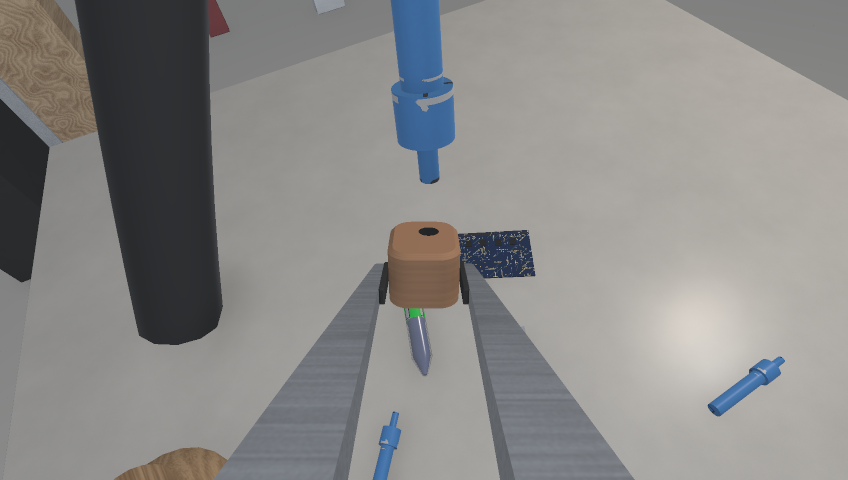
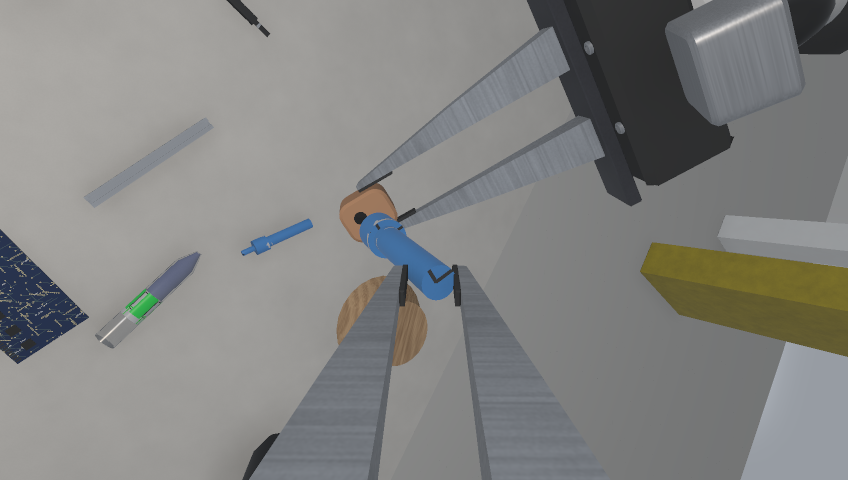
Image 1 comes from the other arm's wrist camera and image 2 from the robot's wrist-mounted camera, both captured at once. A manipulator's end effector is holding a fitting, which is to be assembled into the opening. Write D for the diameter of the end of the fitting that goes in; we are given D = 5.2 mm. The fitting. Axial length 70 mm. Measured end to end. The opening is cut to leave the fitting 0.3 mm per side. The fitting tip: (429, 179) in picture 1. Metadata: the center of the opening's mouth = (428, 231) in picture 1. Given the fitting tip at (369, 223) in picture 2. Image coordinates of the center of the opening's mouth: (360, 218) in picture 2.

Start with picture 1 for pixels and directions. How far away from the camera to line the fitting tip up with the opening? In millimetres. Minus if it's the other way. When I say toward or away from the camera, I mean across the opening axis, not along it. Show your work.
Picture 1: leading end at (429, 179), opening at (428, 231)
Picture 2: leading end at (369, 223), opening at (360, 218)
Let g be the gap along the axis, d the offset away from picture 1's camera, and s the offset to the right in picture 1
s ≈ 0.2 mm
In picture 1 it looks 13.6 mm out along the axis: 0.91 g + 0.42 d = 13.6
In picture 2 it looks 3.4 mm across the axis (right is positive): -0.89 d - 0.46 s = 3.4
Solving: g = 16.8 mm, d = -3.9 mm
Answer: 3.9
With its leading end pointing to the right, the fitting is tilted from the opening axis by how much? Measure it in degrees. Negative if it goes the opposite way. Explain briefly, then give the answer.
Leading end at (429, 179)
30 mm back along its center line: (419, 60)
If it were straight, that would be at (430, 54)
The difference has a component of 10.4 px to the left
At about 4.45 px/mm, that's 10.4 / 4.45 = 2.3 mm
Its tail end leans asin(2.3 / 30) = 4° that way, so its leading end points to the right
Answer: 4
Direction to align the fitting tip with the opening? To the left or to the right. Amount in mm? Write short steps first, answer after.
Leading end at (429, 179), opening at (428, 231)
Gap along the axis ≈ 16.7 mm
Pushed straight in, it lands at (429, 237)
Its miss has a component of 0.8 px to the right
Scale that way ≈ 3.58 px/mm
Offset = 0.8 / 3.58 = 0.2 mm
Answer: 0.2 mm left
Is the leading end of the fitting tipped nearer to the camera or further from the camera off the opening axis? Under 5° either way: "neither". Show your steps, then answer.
If it were straight, the fitting would be seen about 72° from end-on
It's seen about 60° from end-on
Its tail end leans 72 - 60 = 12° nearer to the camera, so its leading end points further from the camera
Answer: further
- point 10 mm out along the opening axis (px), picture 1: (428, 198)
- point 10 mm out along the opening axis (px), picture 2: (361, 224)
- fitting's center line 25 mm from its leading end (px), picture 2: (388, 239)
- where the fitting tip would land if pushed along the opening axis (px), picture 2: (368, 213)
